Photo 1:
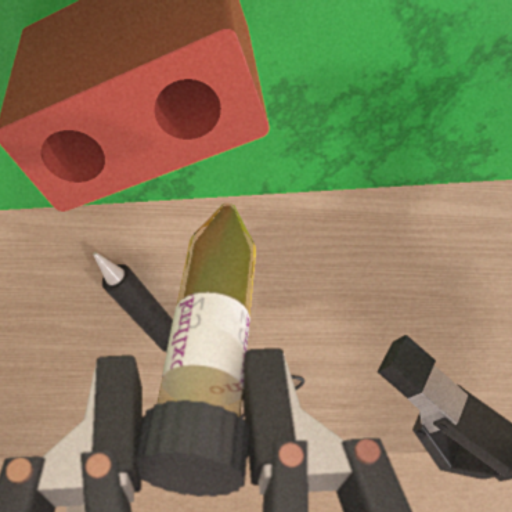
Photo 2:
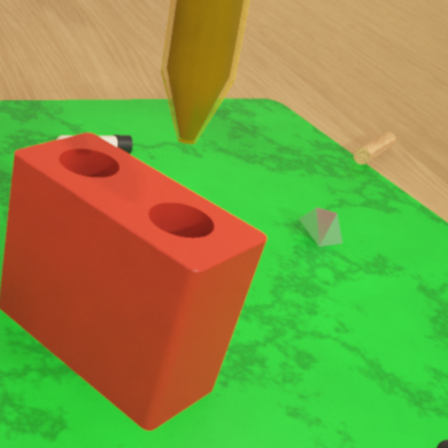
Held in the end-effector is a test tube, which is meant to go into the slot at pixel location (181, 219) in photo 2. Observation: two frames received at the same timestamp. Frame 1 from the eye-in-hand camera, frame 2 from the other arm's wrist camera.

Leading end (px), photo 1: (228, 208)
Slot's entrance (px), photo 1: (187, 110)
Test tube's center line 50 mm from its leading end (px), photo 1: (207, 346)
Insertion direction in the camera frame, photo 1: [-0.06, -0.82, 0.57]
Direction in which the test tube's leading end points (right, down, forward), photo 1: [0.12, -0.80, 0.58]
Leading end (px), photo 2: (186, 141)
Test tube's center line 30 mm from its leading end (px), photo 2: (206, 21)
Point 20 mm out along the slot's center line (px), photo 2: (197, 160)
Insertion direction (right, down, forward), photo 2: [-0.16, 0.78, 0.60]
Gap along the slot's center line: 31.5 mm
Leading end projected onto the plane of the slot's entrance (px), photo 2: (161, 240)
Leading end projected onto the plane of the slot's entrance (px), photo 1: (220, 143)
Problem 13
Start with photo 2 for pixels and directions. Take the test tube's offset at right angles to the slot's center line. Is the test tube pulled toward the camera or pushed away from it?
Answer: pulled
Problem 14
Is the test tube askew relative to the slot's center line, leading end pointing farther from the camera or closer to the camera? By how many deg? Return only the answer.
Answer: Closer, 9 deg
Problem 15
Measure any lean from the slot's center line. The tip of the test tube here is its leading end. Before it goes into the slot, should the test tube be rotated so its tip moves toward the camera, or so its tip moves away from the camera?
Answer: It should be rotated so its tip moves away from the camera.
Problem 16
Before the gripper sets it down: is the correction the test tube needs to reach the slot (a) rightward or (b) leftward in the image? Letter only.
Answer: a
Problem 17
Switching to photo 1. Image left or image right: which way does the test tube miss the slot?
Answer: Image right
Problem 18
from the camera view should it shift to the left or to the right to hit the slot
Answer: to the left
